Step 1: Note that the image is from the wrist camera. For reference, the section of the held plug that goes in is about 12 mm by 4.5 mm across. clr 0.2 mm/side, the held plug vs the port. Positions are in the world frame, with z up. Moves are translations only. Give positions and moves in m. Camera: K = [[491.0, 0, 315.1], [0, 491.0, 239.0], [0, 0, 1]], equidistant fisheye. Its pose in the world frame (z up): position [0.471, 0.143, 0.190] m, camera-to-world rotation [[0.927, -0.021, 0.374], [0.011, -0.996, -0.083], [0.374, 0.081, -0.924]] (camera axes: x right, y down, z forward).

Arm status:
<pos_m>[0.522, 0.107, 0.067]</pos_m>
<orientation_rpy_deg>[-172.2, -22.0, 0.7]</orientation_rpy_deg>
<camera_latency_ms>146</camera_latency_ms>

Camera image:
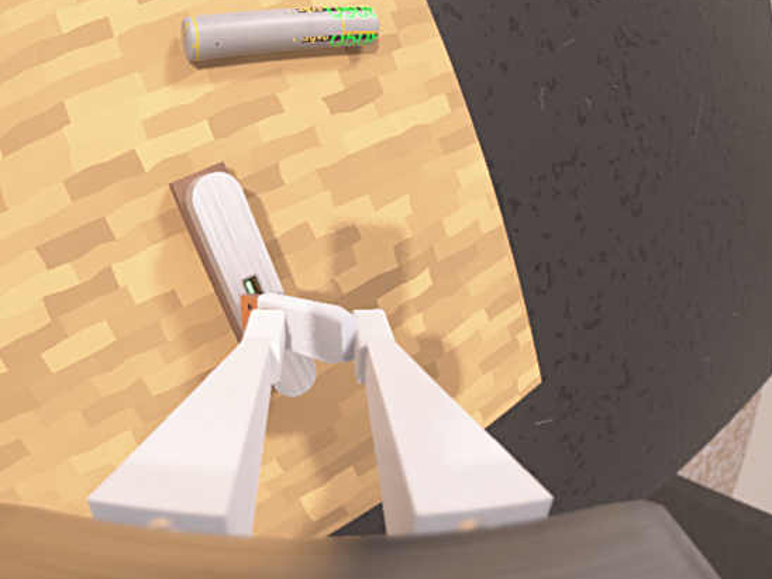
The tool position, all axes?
[0.522, 0.107, 0.067]
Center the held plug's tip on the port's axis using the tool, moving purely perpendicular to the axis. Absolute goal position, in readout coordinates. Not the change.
[0.527, 0.112, 0.067]
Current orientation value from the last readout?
[-172.2, -22.0, 0.7]
